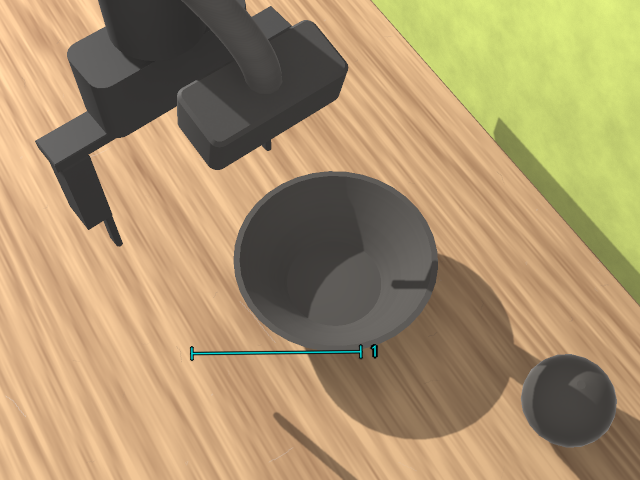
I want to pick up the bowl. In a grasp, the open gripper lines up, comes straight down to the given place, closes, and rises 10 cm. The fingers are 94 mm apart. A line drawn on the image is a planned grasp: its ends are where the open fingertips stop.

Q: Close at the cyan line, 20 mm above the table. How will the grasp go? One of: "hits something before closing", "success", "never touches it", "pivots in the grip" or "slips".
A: hits something before closing
